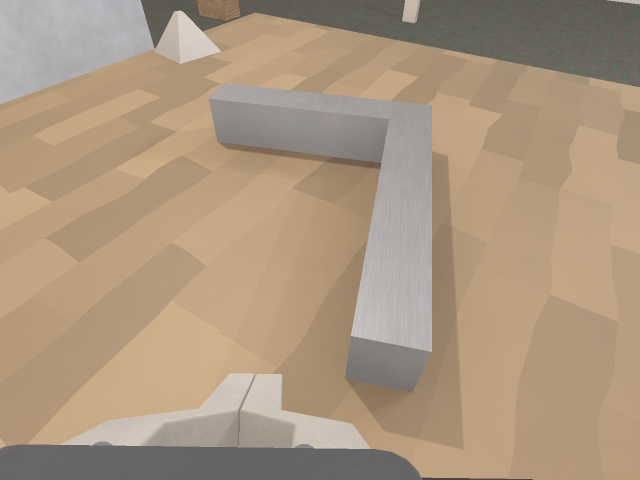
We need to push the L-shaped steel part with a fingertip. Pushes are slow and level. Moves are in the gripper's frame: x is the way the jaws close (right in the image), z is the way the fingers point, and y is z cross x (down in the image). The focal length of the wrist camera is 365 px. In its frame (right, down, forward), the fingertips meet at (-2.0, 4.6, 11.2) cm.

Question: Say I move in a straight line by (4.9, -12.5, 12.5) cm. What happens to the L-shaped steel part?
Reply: It slides along with almost no turn.

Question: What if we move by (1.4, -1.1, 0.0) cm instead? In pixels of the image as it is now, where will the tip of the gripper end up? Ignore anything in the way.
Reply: (301, 355)
